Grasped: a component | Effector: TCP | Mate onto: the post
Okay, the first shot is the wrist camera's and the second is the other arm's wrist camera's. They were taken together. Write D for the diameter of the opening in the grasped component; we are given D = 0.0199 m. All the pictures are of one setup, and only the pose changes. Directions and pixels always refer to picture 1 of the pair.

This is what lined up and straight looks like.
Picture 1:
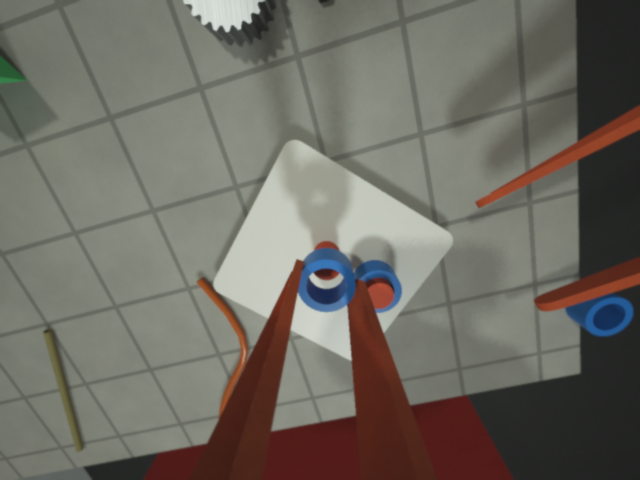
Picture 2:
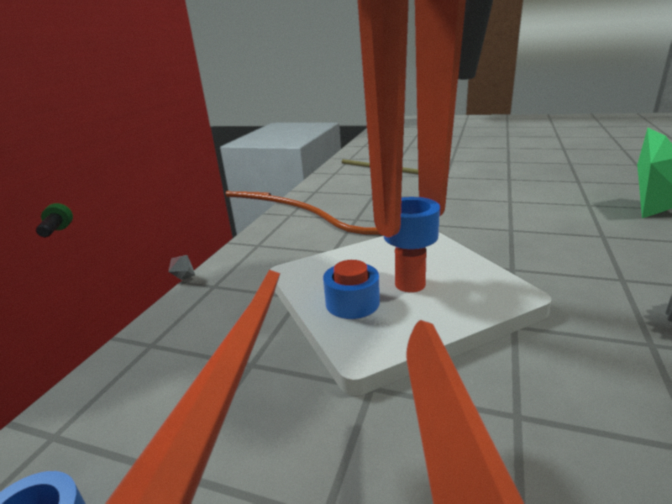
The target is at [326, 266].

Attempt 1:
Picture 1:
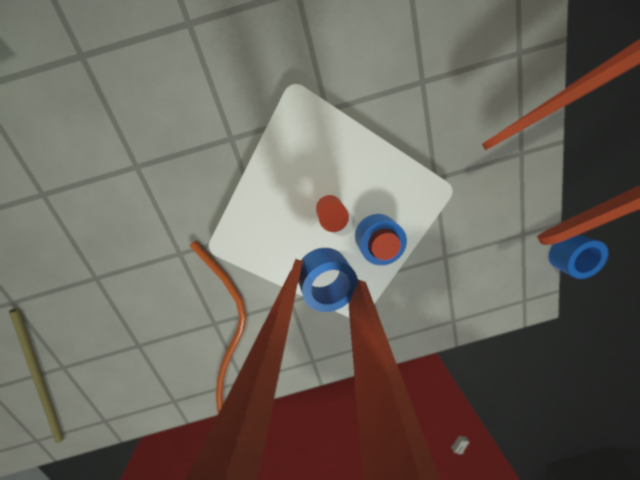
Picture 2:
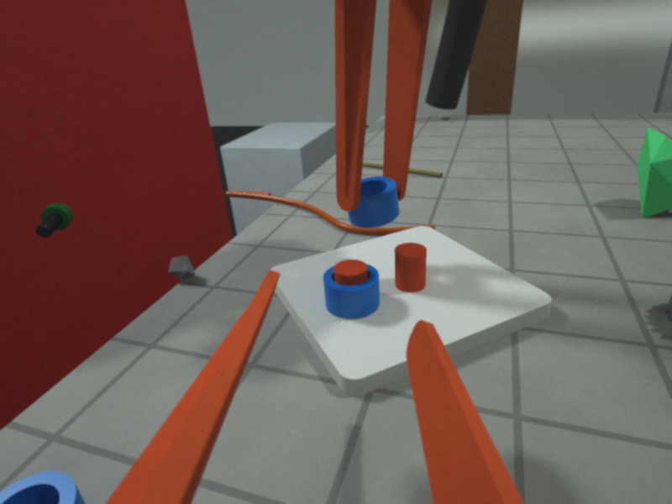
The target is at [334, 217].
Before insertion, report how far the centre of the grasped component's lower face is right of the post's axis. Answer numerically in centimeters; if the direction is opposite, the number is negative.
-1.53

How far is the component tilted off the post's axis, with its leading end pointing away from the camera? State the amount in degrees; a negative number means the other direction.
-6

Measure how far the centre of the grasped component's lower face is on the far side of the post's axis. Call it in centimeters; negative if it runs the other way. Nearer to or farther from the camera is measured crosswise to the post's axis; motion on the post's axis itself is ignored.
2.31

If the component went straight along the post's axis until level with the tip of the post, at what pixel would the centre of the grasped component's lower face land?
[320, 261]

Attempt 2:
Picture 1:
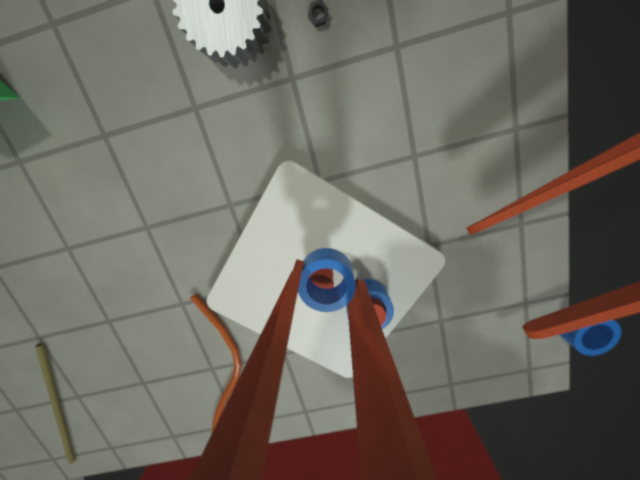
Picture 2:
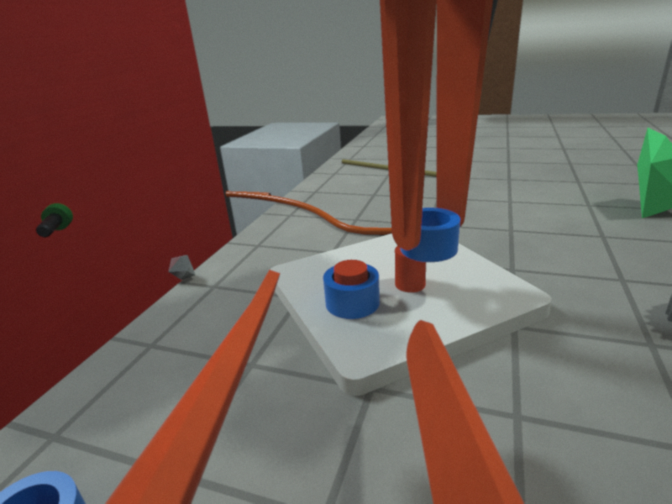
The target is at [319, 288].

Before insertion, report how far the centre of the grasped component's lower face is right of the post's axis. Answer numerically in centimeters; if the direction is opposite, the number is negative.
0.38

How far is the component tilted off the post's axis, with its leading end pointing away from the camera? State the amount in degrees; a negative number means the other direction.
0

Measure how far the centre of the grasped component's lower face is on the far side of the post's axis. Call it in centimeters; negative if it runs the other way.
-1.22

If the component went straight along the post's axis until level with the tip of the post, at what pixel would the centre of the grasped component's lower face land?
[326, 268]

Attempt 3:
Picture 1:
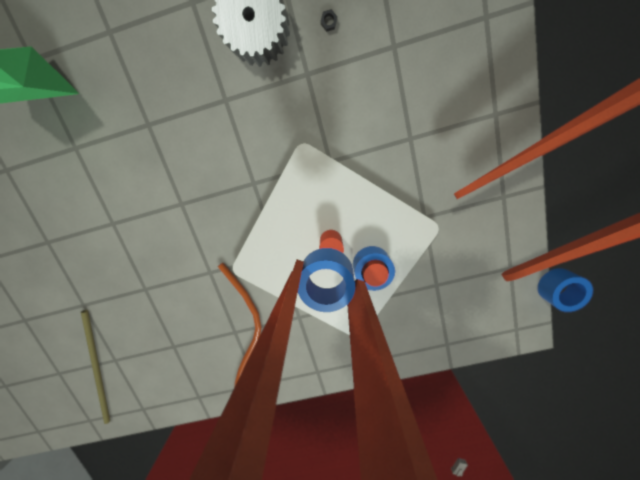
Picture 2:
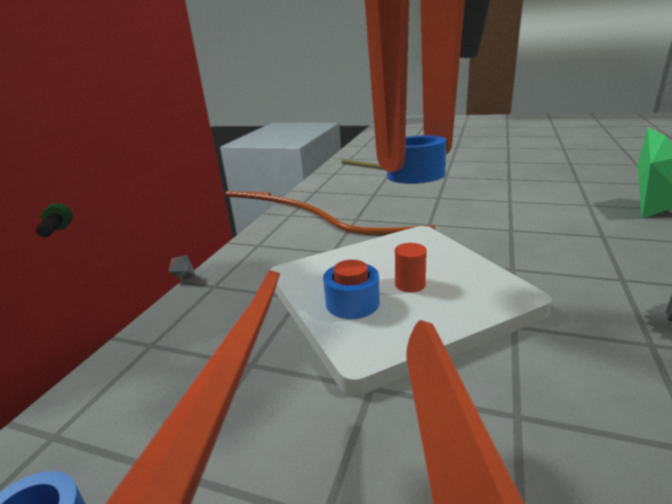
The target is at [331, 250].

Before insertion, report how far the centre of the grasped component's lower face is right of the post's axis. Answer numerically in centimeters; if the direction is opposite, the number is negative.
-0.32

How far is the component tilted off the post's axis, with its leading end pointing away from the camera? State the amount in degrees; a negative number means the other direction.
-3

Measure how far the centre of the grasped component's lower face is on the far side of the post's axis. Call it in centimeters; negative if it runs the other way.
-0.11

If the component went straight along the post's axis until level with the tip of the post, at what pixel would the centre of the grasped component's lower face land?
[326, 248]
